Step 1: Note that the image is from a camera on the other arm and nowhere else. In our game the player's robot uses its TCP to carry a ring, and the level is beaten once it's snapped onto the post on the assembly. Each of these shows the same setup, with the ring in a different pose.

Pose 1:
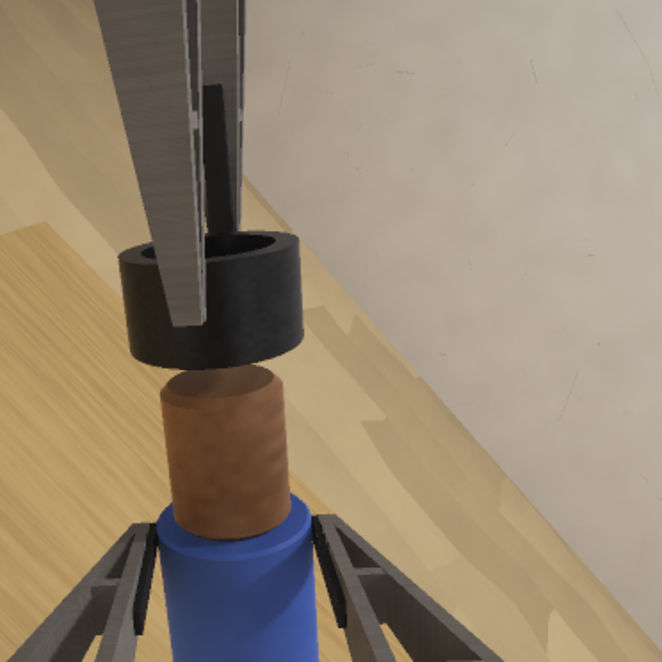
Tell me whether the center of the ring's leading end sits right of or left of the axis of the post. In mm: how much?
0.1 mm left

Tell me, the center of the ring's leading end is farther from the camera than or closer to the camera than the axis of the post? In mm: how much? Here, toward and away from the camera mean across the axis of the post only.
0.0 mm

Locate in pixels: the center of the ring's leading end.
[216, 342]

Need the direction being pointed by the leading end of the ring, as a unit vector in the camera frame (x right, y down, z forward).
[0.10, 0.94, 0.33]

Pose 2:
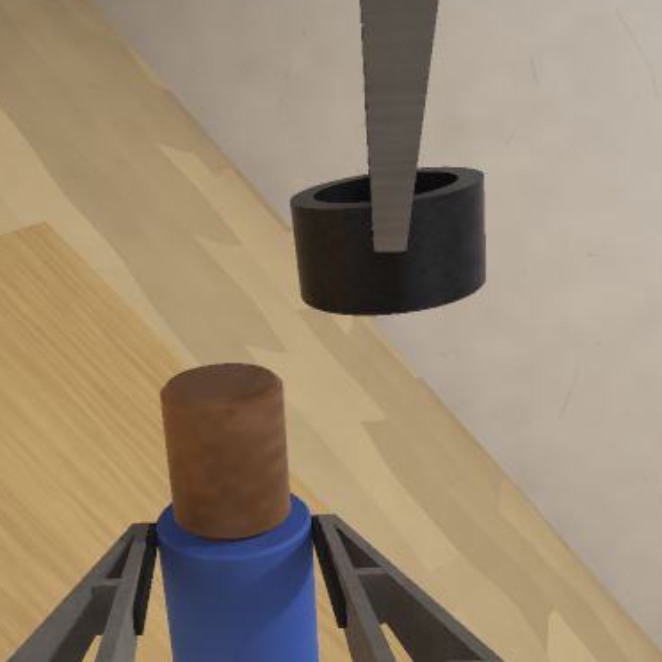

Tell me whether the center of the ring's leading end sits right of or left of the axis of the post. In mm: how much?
27.2 mm right

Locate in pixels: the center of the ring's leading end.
[390, 286]

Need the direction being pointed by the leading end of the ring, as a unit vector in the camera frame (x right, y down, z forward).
[0.17, 0.91, 0.38]

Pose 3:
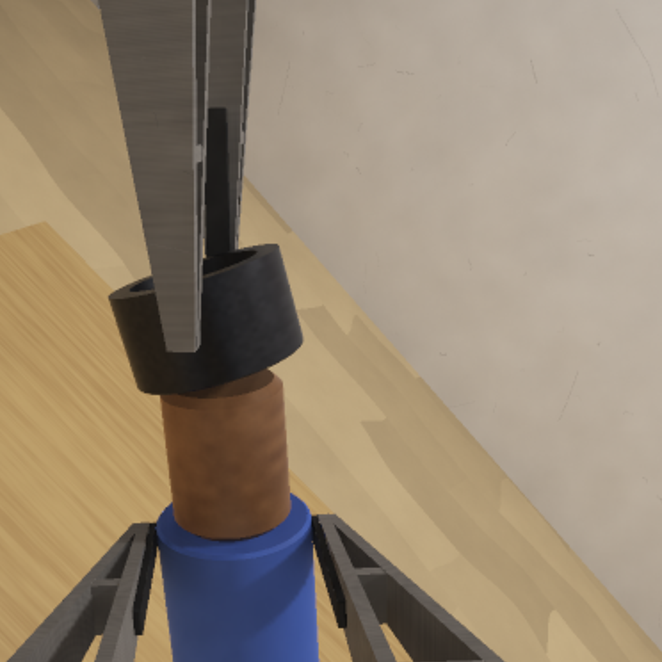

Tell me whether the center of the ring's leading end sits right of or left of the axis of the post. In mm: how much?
0.2 mm right

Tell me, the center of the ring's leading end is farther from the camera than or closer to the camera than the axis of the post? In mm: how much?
0.0 mm

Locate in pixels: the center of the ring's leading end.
[219, 362]

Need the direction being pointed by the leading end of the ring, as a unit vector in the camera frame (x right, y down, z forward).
[0.29, 0.92, 0.25]

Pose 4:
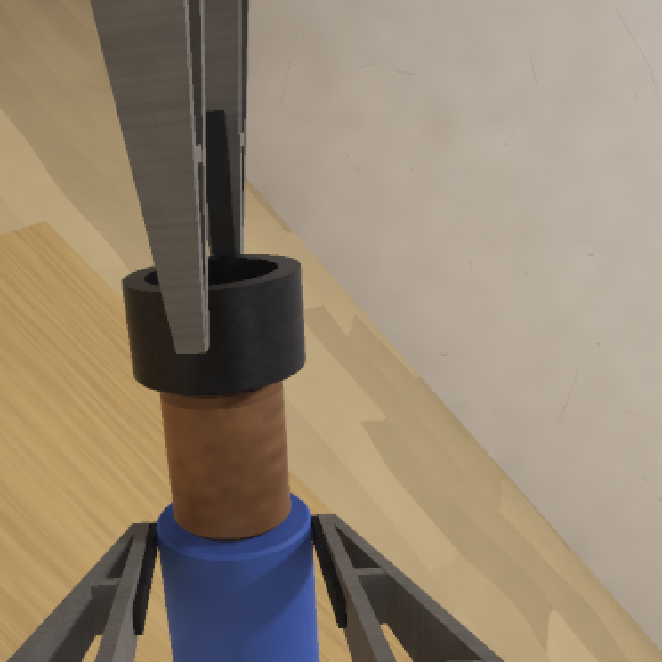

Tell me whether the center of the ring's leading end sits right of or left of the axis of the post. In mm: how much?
0.0 mm

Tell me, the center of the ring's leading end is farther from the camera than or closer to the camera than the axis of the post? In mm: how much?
0.0 mm

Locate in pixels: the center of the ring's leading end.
[219, 366]

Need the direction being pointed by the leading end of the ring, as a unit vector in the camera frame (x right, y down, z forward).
[0.11, 0.94, 0.33]

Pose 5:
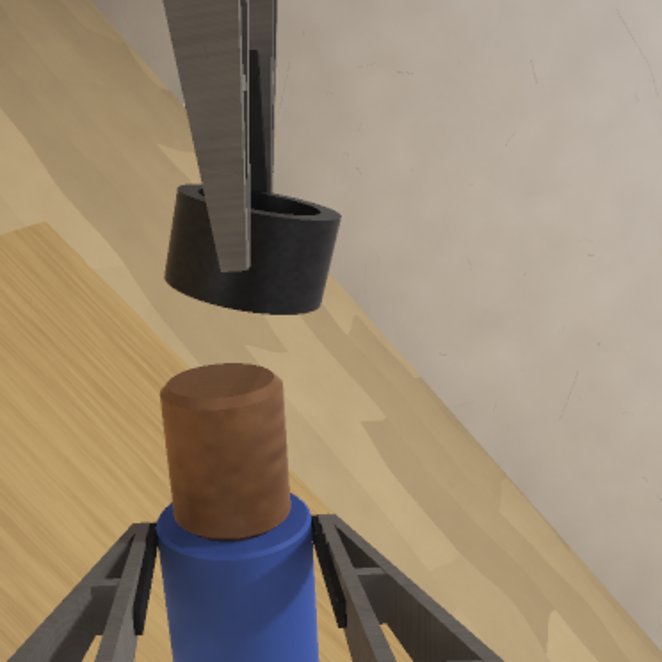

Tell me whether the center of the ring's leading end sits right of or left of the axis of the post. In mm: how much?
4.9 mm right

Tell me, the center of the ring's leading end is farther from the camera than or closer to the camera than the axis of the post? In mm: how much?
14.5 mm farther

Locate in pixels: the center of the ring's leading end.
[242, 289]

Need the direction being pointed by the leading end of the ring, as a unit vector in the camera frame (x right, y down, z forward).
[-0.15, 0.91, 0.38]

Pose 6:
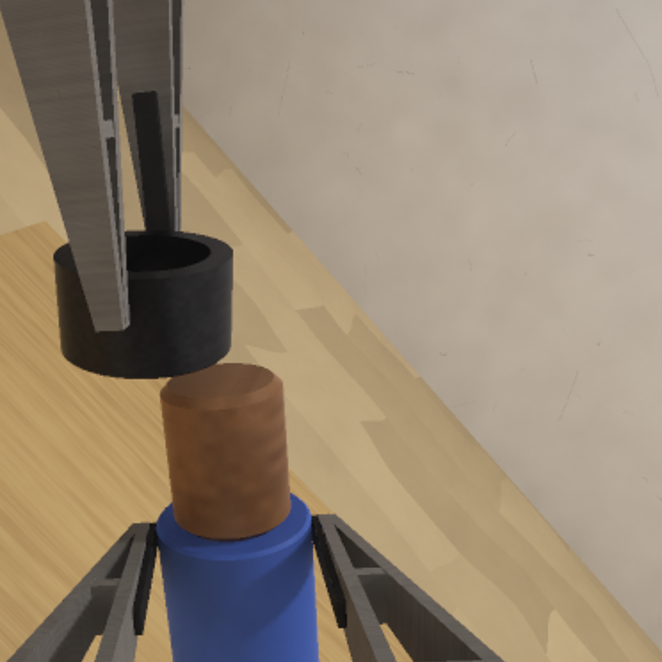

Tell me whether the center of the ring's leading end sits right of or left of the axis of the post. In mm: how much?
11.2 mm left

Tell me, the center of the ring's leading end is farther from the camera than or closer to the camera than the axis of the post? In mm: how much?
2.8 mm farther

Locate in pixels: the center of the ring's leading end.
[146, 344]

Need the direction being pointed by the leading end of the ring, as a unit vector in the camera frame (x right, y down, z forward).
[0.01, 0.90, 0.43]

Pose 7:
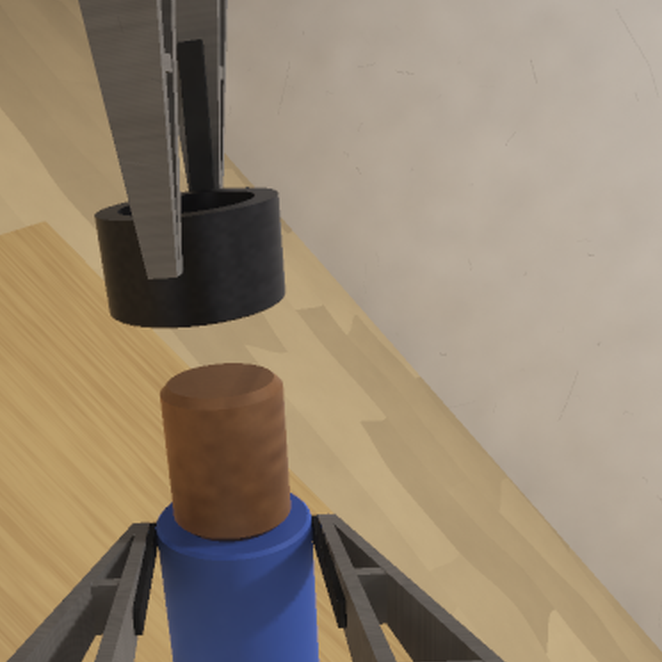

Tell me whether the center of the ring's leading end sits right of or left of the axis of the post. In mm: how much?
2.5 mm left

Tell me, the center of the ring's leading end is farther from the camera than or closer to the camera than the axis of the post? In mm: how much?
0.4 mm farther

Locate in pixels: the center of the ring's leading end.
[197, 302]

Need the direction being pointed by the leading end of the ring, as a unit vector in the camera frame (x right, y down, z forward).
[0.12, 0.93, 0.36]

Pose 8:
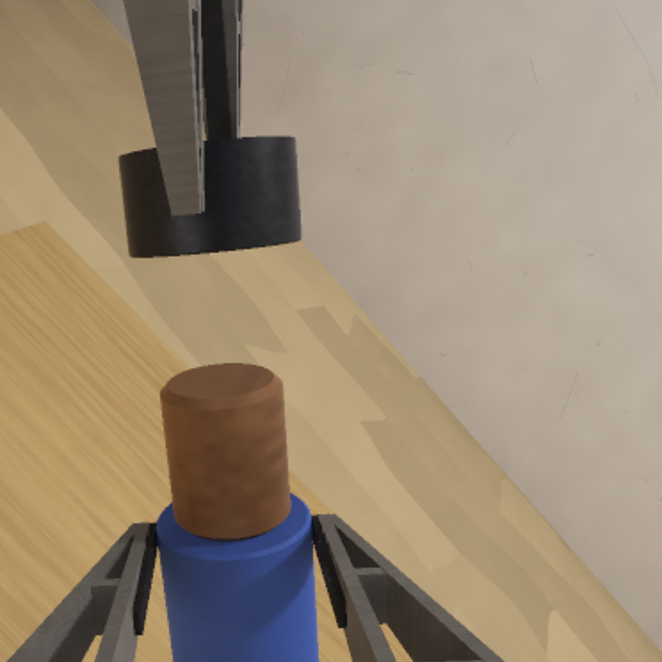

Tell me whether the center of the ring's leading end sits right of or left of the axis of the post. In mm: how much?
1.0 mm right

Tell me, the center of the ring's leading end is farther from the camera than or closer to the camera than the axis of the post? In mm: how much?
5.8 mm farther

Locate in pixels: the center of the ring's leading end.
[214, 248]

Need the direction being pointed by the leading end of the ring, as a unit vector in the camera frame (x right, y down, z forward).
[0.10, 0.97, 0.22]
